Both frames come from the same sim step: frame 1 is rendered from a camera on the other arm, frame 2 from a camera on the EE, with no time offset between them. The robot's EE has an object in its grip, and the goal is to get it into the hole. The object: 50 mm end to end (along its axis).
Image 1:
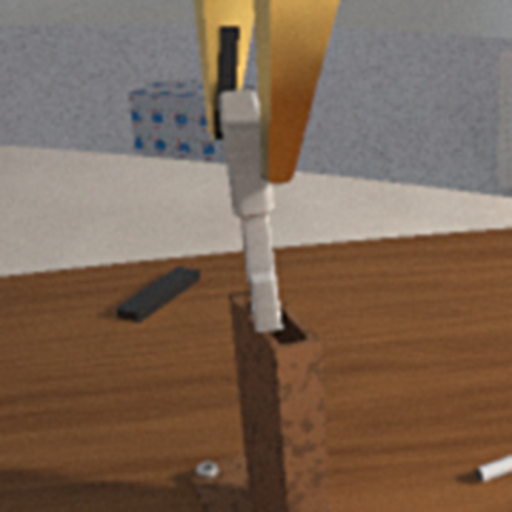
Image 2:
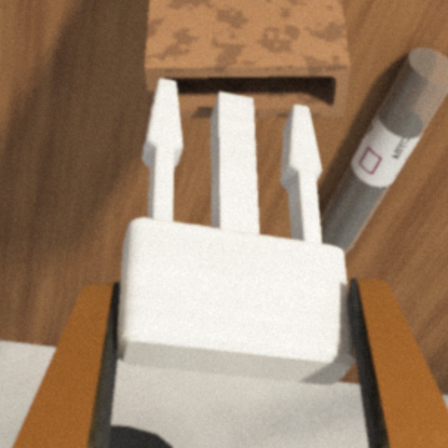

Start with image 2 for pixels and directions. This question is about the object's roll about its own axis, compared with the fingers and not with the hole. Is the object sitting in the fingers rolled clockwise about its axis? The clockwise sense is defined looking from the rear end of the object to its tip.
yes
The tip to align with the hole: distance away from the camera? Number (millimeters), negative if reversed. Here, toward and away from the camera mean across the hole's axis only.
-1
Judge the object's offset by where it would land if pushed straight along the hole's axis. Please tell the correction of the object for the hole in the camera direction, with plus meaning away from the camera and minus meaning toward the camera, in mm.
-1 mm
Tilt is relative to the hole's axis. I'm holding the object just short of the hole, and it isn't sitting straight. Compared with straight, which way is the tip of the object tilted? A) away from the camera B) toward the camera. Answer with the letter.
B
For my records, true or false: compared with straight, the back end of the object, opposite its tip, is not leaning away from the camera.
False
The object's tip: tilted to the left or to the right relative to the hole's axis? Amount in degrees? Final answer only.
0°
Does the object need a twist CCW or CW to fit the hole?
It needs a 16° twist CCW.
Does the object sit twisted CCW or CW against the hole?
It sits twisted 16° CW.
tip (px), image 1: x=264, y=305
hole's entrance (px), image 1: x=272, y=316
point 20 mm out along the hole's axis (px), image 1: x=267, y=241
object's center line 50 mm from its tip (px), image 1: x=239, y=109
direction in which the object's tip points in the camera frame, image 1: [0.10, 0.86, 0.51]
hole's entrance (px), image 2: x=247, y=93
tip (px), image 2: x=231, y=106
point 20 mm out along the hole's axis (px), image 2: x=250, y=177
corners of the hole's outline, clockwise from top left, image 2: x=157, y=77, x=337, y=75, x=333, y=107, x=161, y=110
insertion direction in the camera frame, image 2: [-0.02, -0.83, 0.56]
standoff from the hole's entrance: 2 mm
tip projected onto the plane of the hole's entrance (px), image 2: x=231, y=98
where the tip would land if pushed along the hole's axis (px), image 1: x=264, y=312
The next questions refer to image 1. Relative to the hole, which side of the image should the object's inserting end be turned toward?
Left
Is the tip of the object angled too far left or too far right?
Too far right
